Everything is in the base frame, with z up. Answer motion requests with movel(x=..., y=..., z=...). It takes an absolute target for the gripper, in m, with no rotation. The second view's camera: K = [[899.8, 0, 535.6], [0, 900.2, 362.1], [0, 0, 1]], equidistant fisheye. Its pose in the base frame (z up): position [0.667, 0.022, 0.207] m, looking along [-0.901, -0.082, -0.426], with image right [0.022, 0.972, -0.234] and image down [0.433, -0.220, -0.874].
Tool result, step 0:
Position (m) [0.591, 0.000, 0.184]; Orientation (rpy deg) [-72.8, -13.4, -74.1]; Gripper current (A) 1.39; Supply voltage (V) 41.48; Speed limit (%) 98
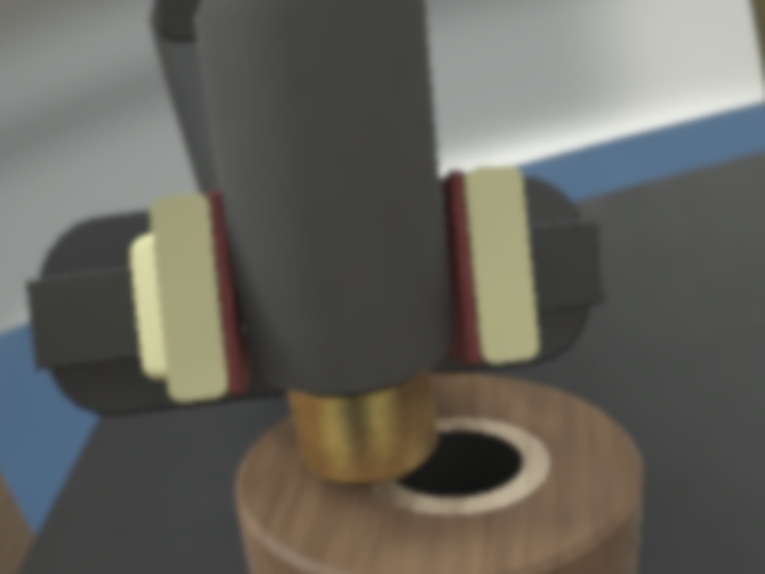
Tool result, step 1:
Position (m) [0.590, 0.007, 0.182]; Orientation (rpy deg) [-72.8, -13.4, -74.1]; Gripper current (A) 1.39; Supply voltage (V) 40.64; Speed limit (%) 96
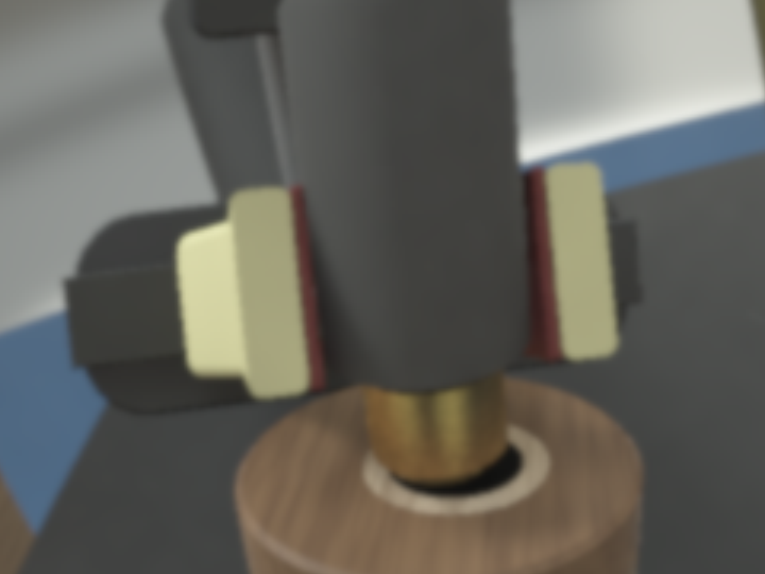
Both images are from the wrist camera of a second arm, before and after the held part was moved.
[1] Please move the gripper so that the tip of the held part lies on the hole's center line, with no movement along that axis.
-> movel(x=0.588, y=0.008, z=0.182)
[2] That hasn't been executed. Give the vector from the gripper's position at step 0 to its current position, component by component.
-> [-0.001, 0.007, -0.002]
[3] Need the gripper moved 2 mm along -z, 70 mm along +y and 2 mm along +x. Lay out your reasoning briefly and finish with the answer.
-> Now at [0.590, 0.007, 0.182]
Move by [0.002, 0.070, -0.002]
x: 0.590 + 0.002 = 0.592
y: 0.007 + 0.070 = 0.077
z: 0.182 - 0.002 = 0.180
Final answer: movel(x=0.592, y=0.077, z=0.180)
